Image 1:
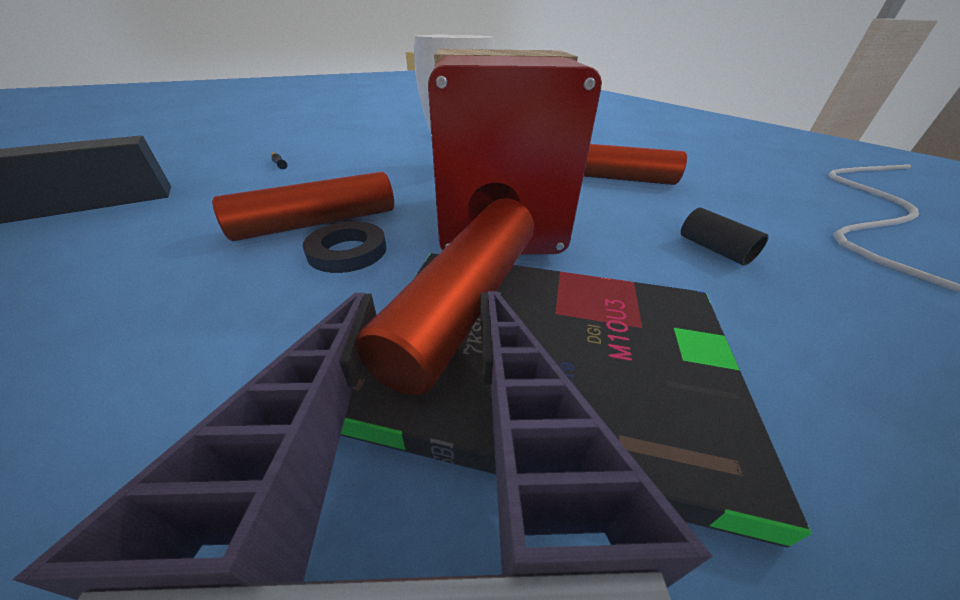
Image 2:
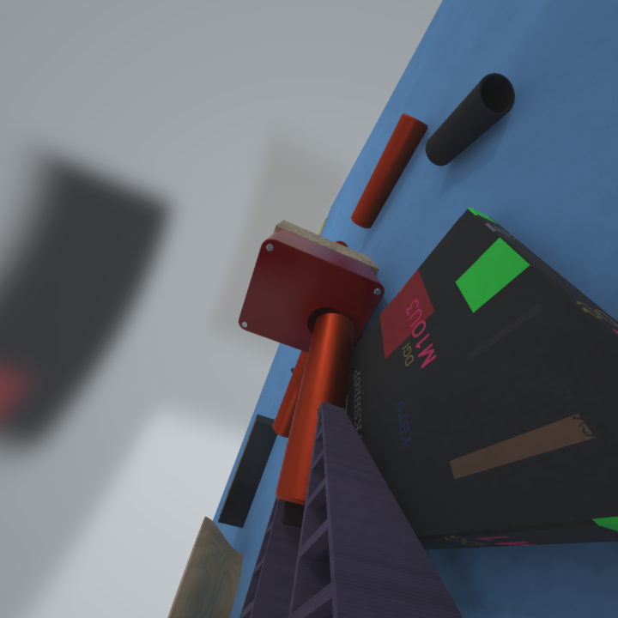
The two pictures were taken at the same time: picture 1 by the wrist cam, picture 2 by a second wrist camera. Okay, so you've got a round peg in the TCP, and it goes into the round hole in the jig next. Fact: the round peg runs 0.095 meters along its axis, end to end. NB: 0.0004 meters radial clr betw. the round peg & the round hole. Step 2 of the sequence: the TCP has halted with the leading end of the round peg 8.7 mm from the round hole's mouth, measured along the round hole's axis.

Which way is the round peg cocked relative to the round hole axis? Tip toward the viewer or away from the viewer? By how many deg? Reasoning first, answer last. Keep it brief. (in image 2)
Tip at [334, 324]
50 mm back along its center line: [322, 398]
If it were straight, that would be at [340, 376]
The difference has a component of 28.6 px away from the viewer
At about 1.52 px/mm, that's 28.6 / 1.52 = 18.8 mm
Its back end leans asin(18.8 / 50) = 22° that way, so its tip points toward the viewer
Answer: 22° toward
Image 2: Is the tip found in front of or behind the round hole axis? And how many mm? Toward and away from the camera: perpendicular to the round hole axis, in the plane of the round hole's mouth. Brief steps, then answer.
Image 2: tip at [334, 324], round hole at [325, 324]
Image 1: tip at [508, 223], round hole at [494, 209]
Let g be the gap along the axis, d the offset away from image 2's camera, and s the offset to the right in image 2
s ≈ 5.9 mm
In image 2 it looks 0.5 mm out along the axis: 0.49 g + 0.87 d - 0.03 s = 0.5
In image 1 it looks 5.7 mm across the axis (right is positive): -0.95 d + 0.31 s = 5.7
Solving: g = 8.6 mm, d = -4.1 mm
Answer: 4.1 mm in front
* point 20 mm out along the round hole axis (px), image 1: [497, 228]
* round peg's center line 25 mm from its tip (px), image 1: [488, 248]
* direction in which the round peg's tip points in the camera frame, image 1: [0.40, -0.57, 0.72]
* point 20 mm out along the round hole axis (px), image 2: [326, 339]
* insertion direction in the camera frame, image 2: [0.04, -0.45, 0.89]
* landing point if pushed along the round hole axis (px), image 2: [333, 318]
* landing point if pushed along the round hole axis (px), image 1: [507, 215]
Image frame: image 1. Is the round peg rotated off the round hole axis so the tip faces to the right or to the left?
right
